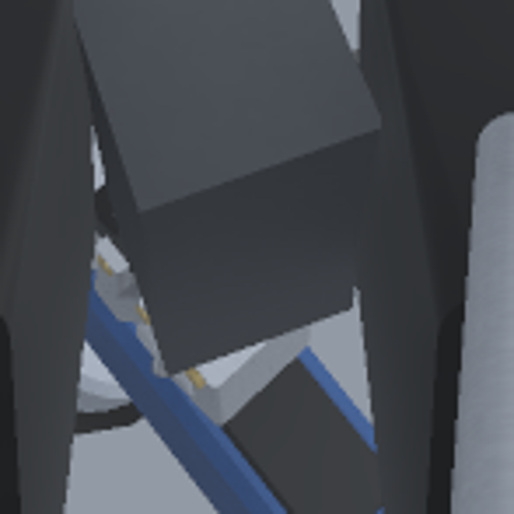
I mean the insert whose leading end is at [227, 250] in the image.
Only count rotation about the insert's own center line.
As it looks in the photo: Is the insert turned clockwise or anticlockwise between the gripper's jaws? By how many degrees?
20° anticlockwise

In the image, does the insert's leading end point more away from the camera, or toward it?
away

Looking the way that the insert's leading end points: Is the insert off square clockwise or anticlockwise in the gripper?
anticlockwise

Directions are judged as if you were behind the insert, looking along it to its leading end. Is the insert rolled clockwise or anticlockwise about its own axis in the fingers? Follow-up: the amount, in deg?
20° anticlockwise

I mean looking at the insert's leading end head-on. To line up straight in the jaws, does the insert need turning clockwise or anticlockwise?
anticlockwise
